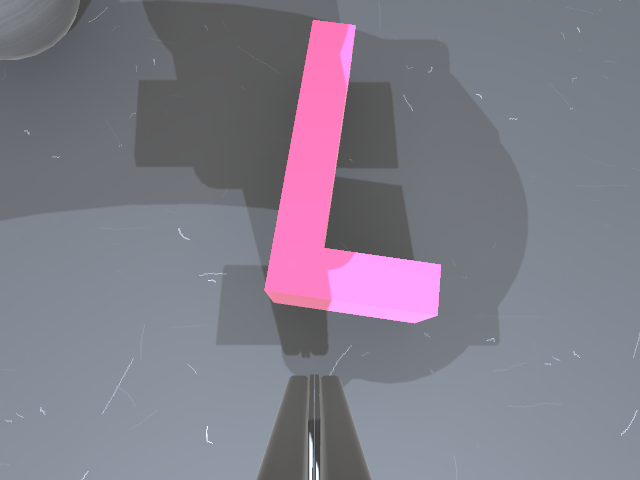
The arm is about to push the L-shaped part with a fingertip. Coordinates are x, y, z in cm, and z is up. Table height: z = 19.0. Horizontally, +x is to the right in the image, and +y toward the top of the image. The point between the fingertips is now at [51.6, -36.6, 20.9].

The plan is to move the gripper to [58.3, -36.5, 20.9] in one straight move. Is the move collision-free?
Yes
